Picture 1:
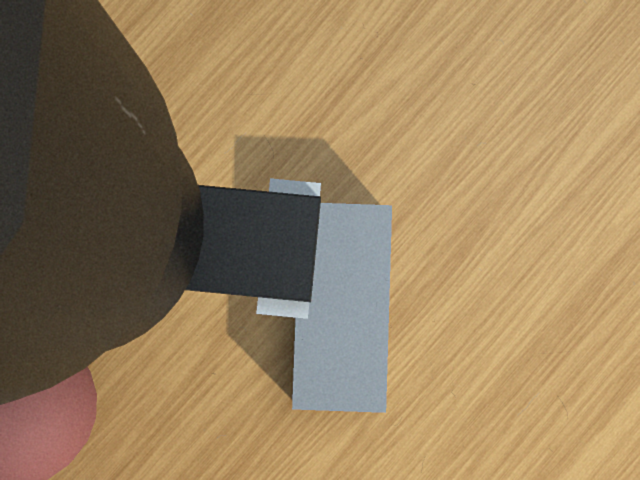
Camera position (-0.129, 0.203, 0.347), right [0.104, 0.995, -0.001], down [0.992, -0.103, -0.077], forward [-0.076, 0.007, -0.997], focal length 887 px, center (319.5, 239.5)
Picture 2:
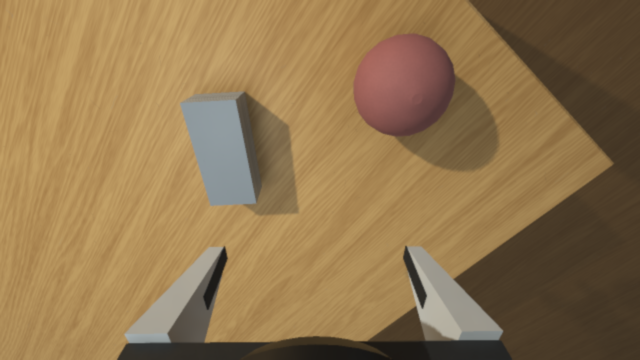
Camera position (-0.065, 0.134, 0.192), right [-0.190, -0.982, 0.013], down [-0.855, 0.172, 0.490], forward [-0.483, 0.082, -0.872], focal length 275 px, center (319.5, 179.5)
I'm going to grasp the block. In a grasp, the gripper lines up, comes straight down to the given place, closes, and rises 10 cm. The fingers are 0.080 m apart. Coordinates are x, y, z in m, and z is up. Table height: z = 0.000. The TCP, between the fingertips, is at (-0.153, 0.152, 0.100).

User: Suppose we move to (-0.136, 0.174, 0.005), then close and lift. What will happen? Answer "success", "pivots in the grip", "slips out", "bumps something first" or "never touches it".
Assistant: bumps something first
